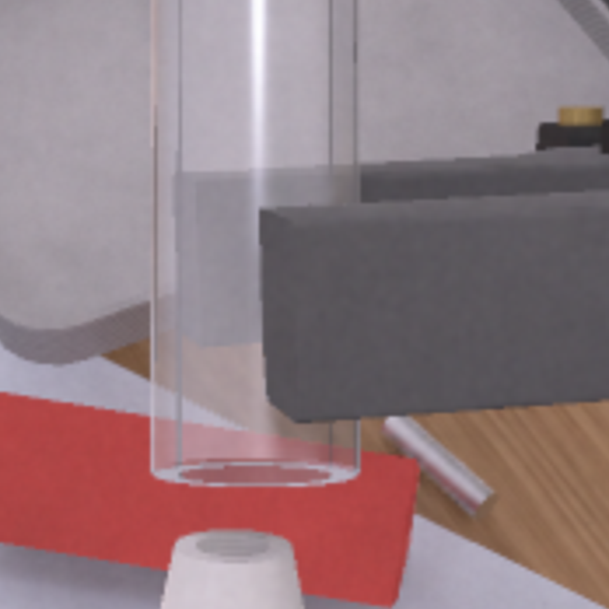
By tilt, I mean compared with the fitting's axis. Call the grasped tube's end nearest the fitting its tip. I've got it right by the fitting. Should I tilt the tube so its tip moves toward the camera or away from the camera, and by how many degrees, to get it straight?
Tip away from the camera, 21°

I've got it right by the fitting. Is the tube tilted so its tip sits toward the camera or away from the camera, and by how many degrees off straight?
Tip toward the camera, 21°

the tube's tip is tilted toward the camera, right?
yes

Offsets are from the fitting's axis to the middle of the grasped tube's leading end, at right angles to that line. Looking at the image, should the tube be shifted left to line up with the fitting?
Yes

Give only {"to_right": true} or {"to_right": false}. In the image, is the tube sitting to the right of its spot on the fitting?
{"to_right": true}

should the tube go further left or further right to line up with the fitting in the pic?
further left
